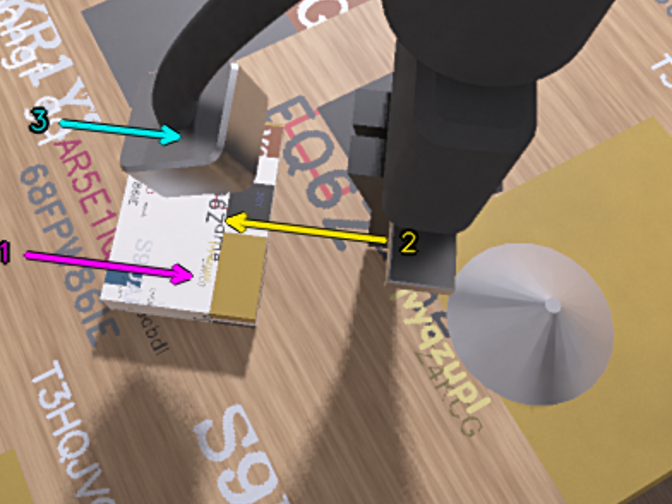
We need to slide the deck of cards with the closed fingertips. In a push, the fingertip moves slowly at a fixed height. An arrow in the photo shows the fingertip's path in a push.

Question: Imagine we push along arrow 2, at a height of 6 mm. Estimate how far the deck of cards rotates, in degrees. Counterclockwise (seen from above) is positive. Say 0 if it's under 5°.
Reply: 0

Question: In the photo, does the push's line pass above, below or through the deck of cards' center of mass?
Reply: Through it

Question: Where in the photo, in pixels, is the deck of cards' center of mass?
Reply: [198, 214]

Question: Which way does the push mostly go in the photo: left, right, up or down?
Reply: left

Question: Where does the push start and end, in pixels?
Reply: From [384, 240] to [229, 221]
